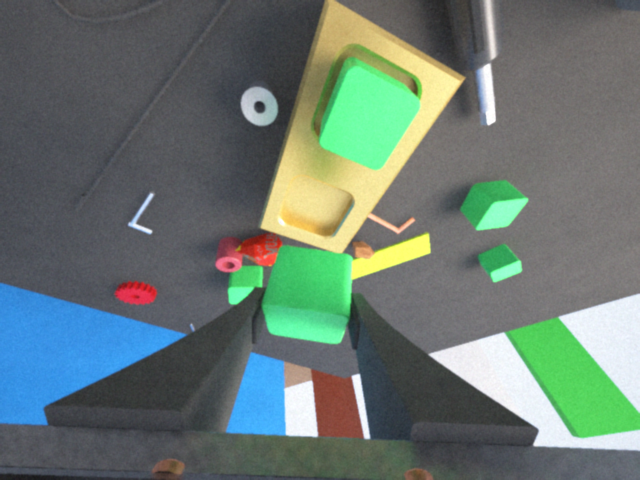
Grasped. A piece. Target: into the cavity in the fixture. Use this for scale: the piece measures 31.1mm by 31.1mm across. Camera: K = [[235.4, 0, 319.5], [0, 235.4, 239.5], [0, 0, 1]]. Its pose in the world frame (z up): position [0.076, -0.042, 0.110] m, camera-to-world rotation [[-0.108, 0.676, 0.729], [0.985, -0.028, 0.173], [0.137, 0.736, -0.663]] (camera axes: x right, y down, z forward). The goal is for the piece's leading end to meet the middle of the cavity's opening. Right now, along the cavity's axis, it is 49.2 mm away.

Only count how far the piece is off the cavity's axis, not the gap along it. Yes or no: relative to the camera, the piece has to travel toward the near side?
No
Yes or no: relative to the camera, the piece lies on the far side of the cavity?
No
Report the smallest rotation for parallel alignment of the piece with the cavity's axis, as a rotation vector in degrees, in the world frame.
[-4, -6, -1]
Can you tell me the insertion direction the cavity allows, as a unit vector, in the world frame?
[0.06, 0.20, -0.98]
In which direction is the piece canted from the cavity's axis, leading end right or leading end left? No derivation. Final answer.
Right
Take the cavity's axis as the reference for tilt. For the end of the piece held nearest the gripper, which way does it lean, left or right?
left
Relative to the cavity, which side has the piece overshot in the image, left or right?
Right
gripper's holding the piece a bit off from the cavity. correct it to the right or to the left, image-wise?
to the left
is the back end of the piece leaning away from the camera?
yes
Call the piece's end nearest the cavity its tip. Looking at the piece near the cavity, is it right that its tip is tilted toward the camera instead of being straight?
Yes
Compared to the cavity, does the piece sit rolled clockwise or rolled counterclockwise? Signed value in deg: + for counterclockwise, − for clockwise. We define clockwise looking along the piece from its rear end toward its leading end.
18
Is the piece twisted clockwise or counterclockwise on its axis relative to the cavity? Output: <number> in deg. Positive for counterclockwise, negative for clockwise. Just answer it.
18
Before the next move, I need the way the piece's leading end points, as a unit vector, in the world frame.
[-0.05, 0.26, -0.96]
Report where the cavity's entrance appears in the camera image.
(314, 210)
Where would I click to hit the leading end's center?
(314, 269)
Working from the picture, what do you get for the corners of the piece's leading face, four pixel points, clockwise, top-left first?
(279, 244), (352, 254), (342, 290), (283, 281)
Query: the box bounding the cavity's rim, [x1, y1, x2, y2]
[277, 173, 357, 240]
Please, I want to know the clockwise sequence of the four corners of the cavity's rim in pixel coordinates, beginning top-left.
(295, 173), (357, 197), (330, 240), (277, 222)
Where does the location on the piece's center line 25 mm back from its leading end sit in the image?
(304, 323)
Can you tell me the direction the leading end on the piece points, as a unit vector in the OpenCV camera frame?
[0.13, -0.75, 0.65]
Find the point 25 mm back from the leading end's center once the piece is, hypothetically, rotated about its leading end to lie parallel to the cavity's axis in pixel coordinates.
(309, 320)
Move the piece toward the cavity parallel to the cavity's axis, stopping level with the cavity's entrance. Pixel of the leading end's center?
(320, 206)
